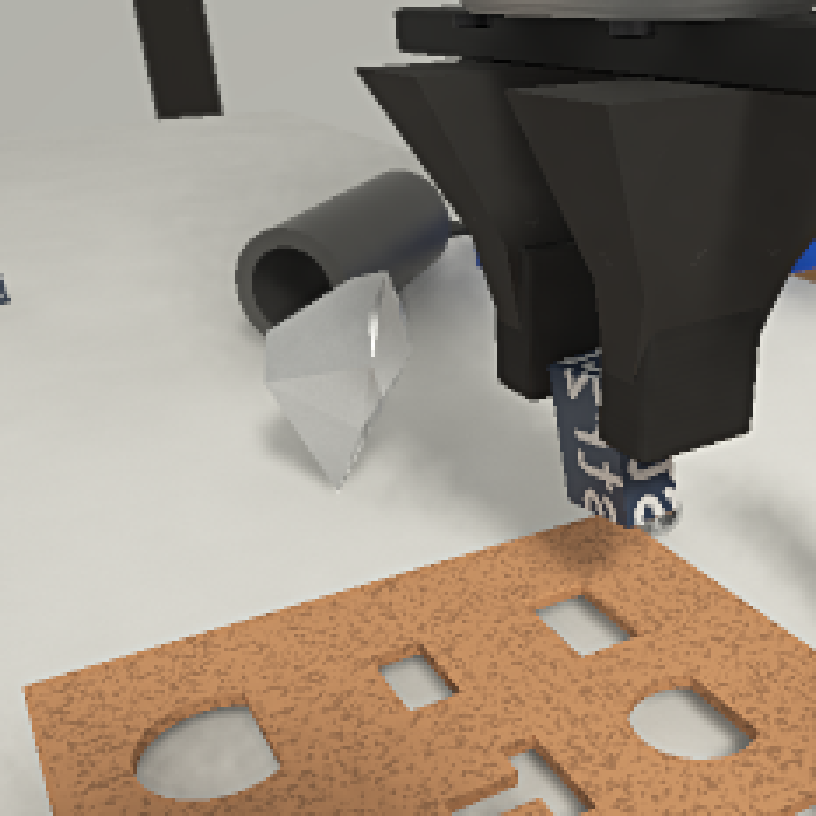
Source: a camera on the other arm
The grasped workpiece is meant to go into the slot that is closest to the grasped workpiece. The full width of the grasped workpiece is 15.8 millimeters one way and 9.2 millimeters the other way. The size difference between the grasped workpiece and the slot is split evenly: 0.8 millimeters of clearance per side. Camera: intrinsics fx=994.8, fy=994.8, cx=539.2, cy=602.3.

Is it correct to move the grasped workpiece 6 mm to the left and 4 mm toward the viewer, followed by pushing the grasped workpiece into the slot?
Not yet. Swing the grasped workpiece's top 8 degrees to the right and 4 degrees toward the viewer, pivoting on its bottom. Then make that move, and slide it straight in.
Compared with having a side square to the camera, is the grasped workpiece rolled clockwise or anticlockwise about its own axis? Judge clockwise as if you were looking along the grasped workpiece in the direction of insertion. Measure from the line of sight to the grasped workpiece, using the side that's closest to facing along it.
anticlockwise
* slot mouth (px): [581, 616]
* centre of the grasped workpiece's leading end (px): [621, 506]
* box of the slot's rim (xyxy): [525, 583, 641, 654]
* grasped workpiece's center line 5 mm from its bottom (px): [618, 476]
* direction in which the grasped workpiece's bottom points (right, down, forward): [0.15, 0.87, 0.47]
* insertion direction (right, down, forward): [0.02, 0.84, 0.54]
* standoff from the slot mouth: 18 mm
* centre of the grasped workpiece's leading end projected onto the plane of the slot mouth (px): [619, 603]
